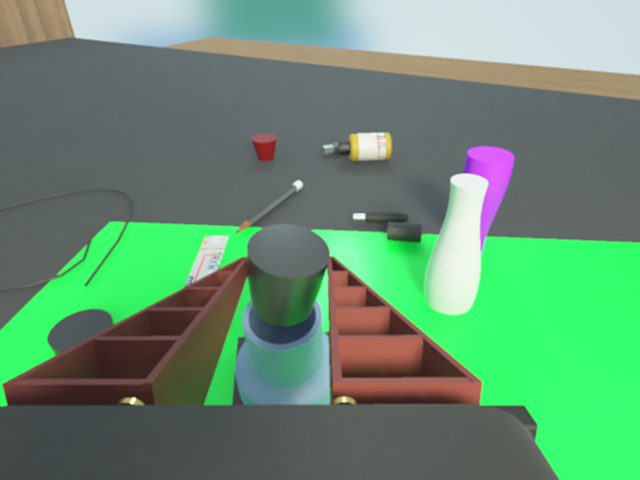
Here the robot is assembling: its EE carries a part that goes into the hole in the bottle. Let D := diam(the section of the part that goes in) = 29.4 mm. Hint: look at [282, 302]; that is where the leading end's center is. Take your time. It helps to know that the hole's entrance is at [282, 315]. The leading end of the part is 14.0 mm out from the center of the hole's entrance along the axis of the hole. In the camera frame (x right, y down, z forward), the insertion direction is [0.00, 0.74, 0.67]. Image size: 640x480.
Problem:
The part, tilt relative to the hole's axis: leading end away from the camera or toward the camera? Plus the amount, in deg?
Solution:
toward, 3 degrees
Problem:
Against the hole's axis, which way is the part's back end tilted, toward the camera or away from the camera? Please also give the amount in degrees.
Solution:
away, 3 degrees
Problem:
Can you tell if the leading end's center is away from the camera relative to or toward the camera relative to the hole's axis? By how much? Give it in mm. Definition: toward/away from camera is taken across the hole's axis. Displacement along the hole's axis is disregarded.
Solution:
toward, 4 mm
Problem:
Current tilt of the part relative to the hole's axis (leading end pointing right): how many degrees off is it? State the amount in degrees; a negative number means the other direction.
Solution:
-9
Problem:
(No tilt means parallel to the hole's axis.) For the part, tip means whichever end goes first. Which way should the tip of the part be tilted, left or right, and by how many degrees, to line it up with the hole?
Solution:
Right, 9 degrees
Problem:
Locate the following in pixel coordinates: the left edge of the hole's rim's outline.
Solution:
[248, 319]
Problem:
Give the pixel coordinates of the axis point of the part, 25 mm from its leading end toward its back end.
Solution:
[288, 256]
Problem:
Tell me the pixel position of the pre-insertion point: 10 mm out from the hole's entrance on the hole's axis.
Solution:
[280, 301]
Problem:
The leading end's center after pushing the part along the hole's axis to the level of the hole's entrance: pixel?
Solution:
[284, 323]
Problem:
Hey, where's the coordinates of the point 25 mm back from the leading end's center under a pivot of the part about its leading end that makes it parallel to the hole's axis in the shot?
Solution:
[277, 259]
